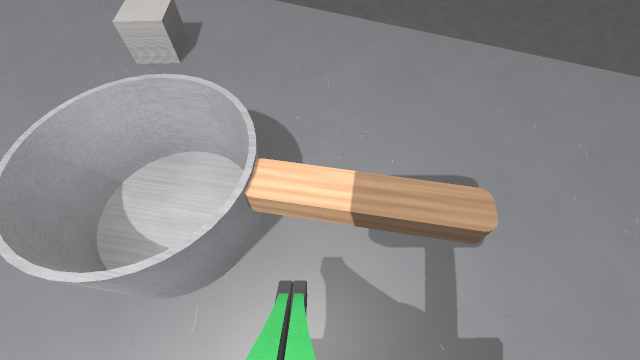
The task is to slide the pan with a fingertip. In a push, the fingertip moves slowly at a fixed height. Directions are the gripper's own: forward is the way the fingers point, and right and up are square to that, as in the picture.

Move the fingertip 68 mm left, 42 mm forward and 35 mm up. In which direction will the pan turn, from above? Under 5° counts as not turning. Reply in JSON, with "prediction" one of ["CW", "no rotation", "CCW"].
{"prediction": "no rotation"}

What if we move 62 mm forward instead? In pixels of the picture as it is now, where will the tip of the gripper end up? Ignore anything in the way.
(301, 221)

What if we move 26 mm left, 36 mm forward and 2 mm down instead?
(247, 246)
